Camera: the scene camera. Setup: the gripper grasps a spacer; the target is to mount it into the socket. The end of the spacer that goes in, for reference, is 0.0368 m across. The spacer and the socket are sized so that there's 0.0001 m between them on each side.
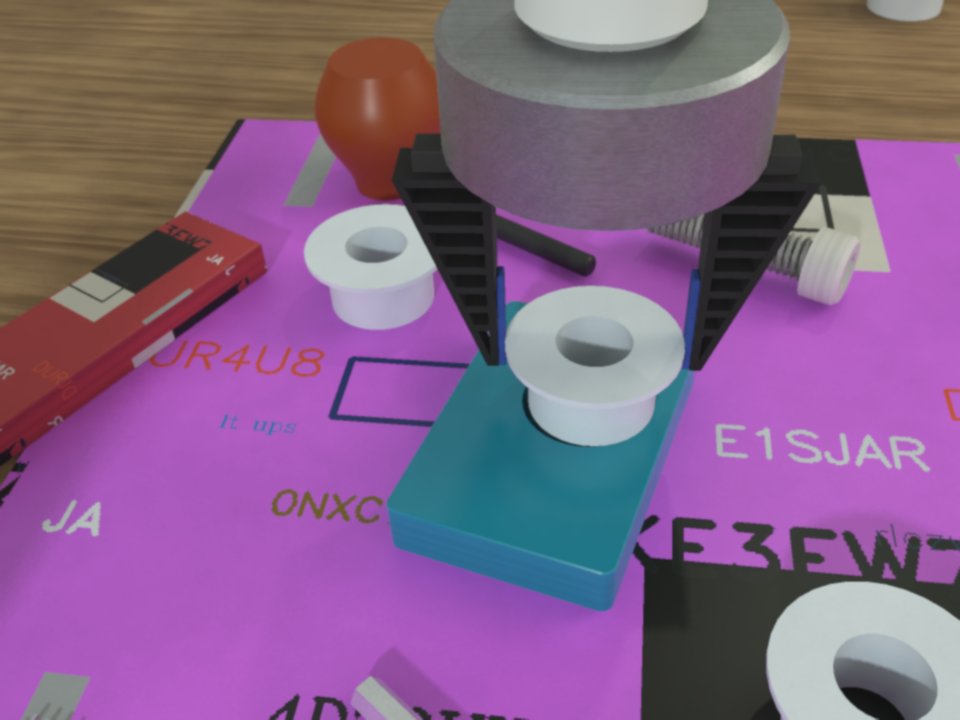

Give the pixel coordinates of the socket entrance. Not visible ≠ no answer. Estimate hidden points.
(585, 400)
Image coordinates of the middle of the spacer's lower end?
(591, 400)
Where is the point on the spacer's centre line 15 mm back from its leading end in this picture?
(593, 362)
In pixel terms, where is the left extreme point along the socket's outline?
(522, 397)
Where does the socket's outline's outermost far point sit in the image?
(587, 358)
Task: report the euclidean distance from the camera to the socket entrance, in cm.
29.6 cm
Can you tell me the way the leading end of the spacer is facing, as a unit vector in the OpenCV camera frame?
[0.04, 0.74, 0.67]
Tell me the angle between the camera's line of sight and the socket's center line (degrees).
46 deg
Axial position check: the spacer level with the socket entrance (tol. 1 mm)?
Yes
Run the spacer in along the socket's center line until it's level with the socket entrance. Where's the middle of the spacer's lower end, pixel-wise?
(591, 400)
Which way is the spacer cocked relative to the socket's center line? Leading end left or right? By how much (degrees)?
0 deg
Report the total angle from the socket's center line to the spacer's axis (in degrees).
0 deg
